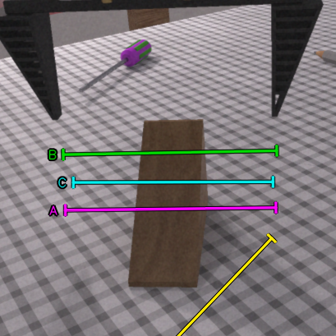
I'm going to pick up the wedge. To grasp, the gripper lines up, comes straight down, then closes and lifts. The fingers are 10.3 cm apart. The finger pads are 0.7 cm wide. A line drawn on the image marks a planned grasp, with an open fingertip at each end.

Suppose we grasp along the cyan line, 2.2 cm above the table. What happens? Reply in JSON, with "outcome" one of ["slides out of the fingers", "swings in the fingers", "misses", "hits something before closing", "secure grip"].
{"outcome": "secure grip"}
